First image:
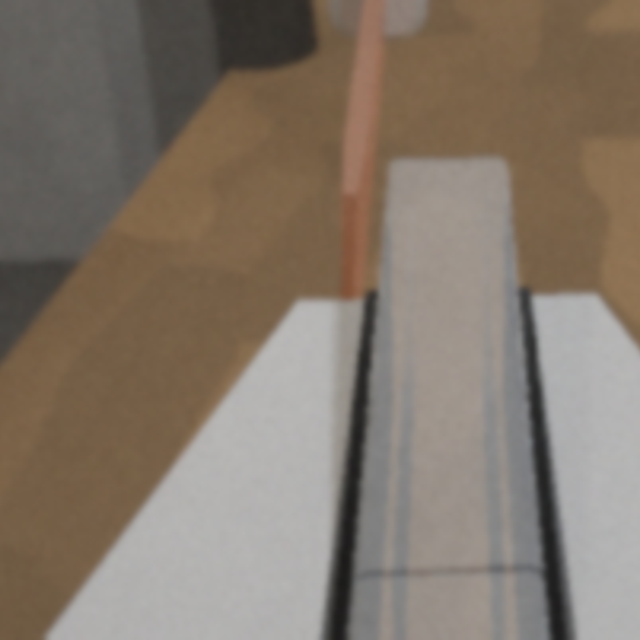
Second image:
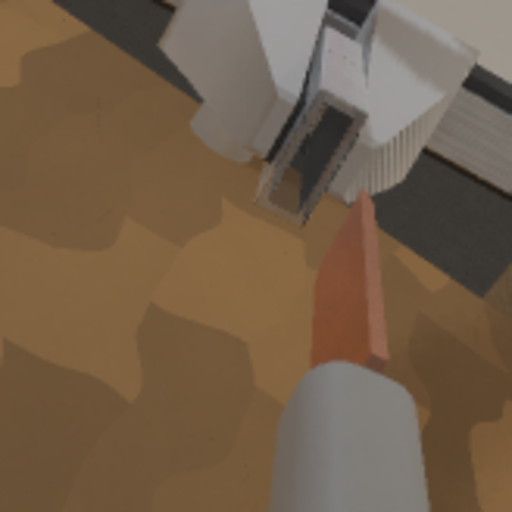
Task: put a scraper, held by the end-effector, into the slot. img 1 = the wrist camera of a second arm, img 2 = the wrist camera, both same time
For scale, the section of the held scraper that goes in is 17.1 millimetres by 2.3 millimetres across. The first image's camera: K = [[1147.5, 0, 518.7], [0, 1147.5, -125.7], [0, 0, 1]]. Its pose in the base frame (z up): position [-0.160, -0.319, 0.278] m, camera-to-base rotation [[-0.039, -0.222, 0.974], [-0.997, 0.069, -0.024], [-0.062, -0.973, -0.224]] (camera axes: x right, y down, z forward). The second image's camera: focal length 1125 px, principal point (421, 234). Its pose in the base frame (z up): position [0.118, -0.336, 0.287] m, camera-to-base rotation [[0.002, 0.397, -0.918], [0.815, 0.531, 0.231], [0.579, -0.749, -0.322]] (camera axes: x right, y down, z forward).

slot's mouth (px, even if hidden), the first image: (448, 279)
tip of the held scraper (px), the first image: (348, 265)
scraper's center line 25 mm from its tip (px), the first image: (362, 134)
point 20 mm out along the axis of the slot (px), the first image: (448, 156)
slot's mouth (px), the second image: (311, 160)
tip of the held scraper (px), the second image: (343, 228)
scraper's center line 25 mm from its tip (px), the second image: (344, 285)
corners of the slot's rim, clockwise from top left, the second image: (325, 102), (355, 118), (297, 216), (267, 200)
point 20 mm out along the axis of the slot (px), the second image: (307, 194)
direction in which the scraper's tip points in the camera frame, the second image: [-0.07, -0.35, 0.93]
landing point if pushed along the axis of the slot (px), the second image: (343, 210)
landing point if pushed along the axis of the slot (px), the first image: (339, 333)
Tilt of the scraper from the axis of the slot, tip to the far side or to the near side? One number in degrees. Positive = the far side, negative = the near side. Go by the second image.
-1
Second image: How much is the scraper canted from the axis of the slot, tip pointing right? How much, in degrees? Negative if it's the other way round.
0
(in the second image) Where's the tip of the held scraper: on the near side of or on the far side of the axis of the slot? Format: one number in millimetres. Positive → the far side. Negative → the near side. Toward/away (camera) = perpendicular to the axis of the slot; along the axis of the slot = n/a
9.2
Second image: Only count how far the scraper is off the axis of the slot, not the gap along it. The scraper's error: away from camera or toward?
Away from the camera.
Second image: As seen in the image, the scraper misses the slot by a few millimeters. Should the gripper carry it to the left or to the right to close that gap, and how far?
To the left, 6.1 mm
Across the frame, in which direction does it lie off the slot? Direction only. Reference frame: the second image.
right
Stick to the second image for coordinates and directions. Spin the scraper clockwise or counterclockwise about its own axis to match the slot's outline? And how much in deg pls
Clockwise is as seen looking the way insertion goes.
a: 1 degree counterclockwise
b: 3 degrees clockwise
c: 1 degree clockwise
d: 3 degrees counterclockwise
b
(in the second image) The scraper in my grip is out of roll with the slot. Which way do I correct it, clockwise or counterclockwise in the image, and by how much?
Clockwise, by 3°.
